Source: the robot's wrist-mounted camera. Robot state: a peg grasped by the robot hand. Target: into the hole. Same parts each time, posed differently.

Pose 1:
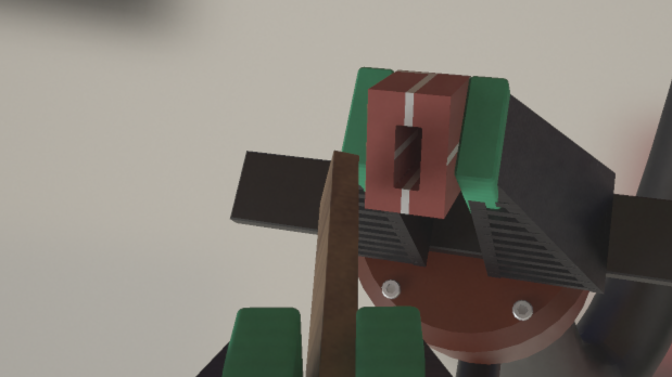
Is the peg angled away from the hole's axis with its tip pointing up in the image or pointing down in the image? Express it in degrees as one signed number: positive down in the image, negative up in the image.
-13

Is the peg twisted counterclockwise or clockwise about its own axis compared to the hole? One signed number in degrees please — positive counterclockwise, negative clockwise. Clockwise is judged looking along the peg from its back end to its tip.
-14

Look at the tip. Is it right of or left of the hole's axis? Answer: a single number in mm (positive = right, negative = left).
-10

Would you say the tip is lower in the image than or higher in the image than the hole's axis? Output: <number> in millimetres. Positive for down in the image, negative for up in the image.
3

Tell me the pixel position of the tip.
(339, 180)

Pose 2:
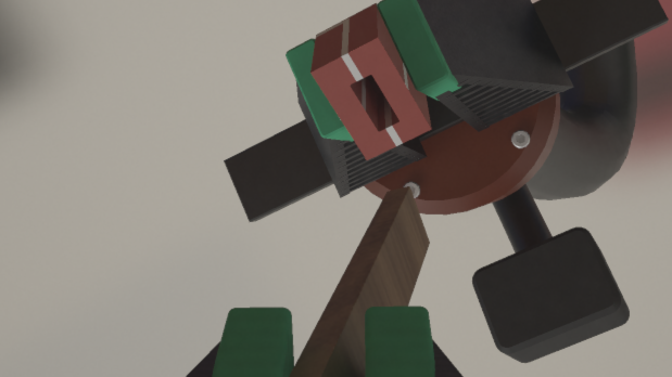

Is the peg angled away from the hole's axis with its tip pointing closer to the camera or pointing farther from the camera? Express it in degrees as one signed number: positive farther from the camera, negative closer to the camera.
10

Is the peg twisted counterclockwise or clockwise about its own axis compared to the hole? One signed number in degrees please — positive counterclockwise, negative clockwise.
-8

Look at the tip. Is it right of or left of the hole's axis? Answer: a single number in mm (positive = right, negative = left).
4

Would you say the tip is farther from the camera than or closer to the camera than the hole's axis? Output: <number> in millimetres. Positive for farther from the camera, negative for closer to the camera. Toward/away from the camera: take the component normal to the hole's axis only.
11

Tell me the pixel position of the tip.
(408, 217)

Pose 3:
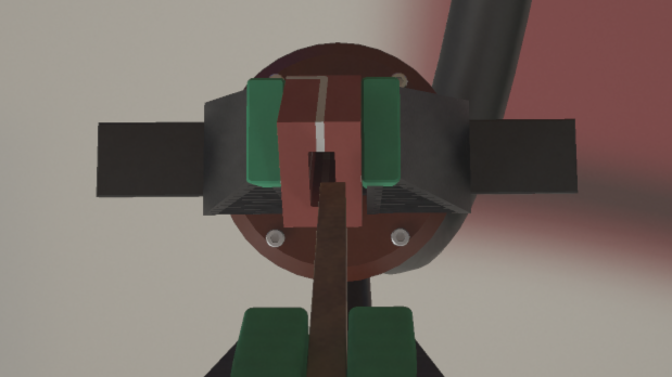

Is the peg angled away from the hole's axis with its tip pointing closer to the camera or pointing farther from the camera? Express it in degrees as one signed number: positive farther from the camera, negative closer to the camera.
8

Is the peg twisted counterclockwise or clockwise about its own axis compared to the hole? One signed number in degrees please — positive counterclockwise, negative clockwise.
0

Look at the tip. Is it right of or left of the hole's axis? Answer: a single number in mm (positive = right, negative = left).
2

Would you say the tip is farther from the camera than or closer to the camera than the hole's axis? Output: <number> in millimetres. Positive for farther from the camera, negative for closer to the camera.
3

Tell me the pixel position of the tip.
(333, 211)

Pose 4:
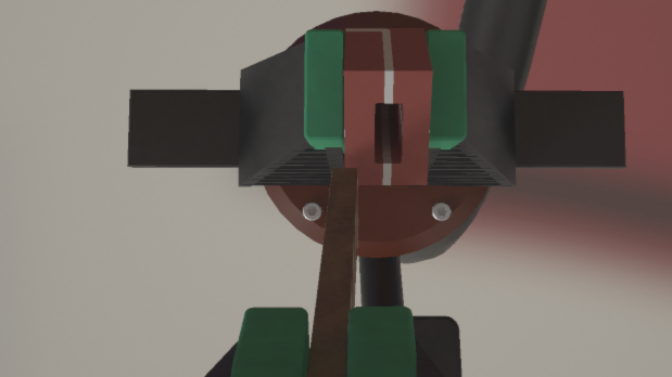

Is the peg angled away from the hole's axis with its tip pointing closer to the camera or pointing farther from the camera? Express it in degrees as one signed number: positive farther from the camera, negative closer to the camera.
4

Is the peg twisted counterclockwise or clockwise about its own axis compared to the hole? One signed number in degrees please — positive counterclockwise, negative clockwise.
1

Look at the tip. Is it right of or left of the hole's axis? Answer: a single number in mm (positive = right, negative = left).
-7

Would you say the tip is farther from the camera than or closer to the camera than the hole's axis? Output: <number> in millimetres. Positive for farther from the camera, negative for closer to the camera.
10

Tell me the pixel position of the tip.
(345, 196)

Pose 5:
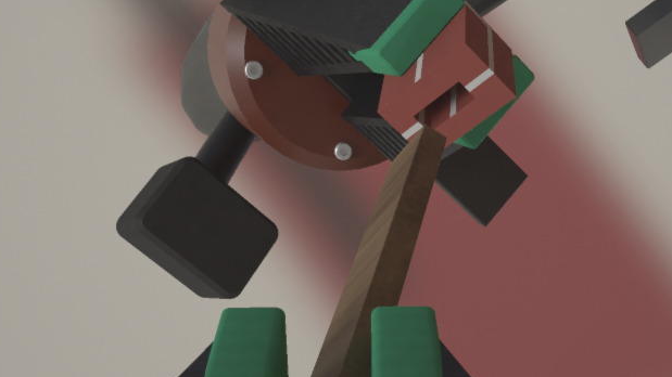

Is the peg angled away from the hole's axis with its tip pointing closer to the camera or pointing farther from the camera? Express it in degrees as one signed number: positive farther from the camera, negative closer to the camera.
-5

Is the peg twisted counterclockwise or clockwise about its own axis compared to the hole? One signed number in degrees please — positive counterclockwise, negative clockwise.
14

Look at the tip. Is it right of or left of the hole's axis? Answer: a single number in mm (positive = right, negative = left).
-4

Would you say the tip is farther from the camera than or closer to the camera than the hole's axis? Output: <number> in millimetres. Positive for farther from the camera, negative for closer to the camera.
-3

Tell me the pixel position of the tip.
(417, 151)

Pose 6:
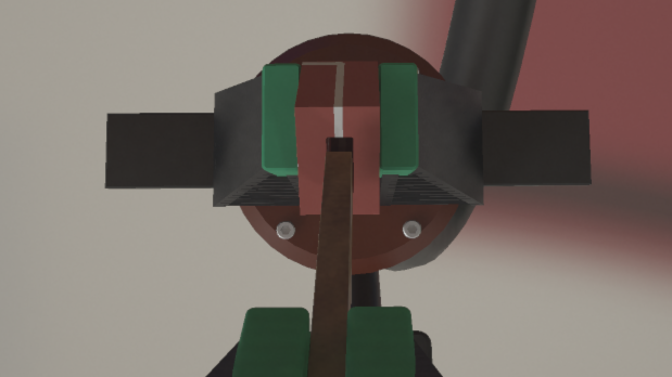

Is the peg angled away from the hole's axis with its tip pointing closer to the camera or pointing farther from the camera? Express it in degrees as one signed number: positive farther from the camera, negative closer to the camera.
0

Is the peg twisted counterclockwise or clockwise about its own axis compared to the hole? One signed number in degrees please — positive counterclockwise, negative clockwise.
0

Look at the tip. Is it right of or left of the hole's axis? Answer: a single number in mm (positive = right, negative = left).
0

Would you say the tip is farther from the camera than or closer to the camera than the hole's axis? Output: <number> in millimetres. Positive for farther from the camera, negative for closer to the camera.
0

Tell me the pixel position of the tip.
(339, 180)

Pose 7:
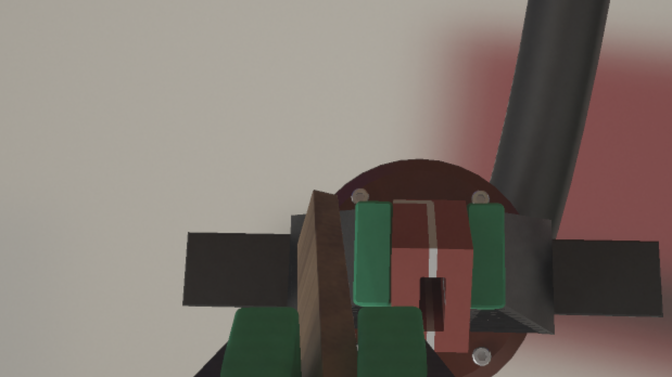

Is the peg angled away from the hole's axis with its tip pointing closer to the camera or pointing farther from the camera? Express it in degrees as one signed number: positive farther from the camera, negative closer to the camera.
4

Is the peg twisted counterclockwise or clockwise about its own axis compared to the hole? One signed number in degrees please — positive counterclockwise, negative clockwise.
-16

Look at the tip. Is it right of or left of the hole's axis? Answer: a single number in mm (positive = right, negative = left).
-21

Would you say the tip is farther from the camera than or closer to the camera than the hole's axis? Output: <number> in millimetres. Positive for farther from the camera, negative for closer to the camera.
-15

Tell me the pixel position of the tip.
(317, 221)

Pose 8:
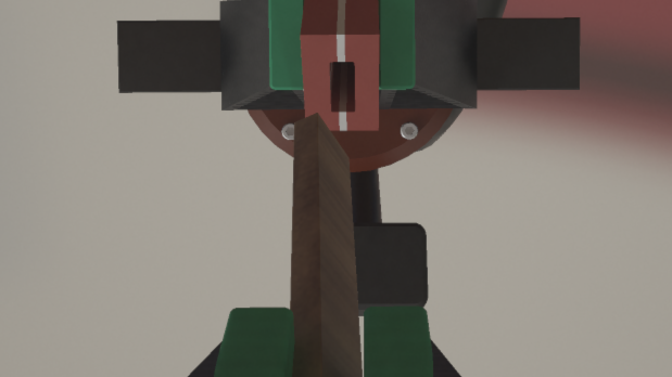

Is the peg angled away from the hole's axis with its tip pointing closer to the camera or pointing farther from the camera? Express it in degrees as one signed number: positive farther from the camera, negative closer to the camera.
-1

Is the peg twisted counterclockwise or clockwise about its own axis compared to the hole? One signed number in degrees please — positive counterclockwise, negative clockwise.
26

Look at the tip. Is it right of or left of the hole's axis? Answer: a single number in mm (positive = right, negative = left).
-3

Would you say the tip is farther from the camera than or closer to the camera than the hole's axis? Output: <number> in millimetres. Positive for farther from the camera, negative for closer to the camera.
-4

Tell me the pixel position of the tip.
(322, 141)
